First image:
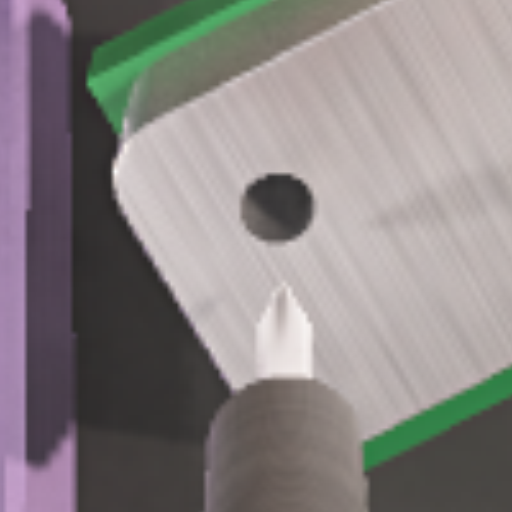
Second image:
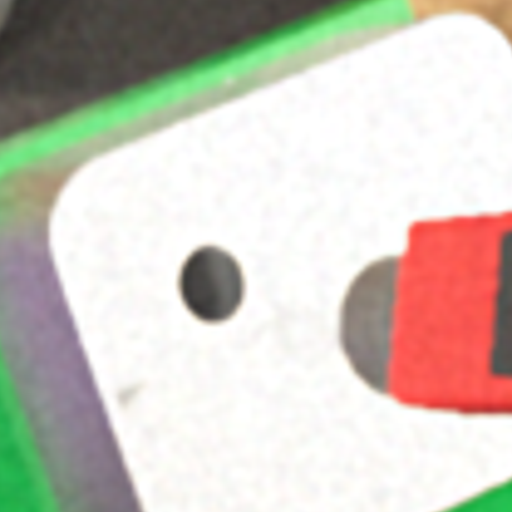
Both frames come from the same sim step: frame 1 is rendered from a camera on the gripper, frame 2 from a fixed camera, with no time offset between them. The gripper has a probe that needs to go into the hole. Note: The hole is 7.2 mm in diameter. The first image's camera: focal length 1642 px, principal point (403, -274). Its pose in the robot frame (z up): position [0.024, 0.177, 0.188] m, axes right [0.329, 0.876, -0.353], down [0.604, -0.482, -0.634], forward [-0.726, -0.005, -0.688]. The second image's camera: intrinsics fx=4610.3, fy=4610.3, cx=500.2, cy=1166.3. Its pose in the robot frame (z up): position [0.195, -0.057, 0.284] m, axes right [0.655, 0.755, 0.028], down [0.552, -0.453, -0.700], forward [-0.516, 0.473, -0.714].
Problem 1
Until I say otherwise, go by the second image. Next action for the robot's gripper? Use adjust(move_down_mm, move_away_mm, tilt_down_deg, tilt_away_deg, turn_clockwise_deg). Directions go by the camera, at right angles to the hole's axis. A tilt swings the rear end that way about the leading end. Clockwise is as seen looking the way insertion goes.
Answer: adjust(-4.4, 0.3, 0, 0, 0)
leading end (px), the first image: (283, 287)
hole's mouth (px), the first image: (277, 208)
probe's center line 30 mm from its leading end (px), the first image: (285, 503)
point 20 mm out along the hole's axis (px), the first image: (277, 324)
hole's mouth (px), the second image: (212, 284)
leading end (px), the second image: (253, 335)
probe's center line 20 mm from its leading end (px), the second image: (379, 327)
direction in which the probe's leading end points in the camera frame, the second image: [-0.55, -0.12, 0.82]
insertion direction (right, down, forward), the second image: [-0.55, -0.12, 0.82]
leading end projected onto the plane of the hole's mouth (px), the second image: (213, 337)
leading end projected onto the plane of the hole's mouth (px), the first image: (283, 250)
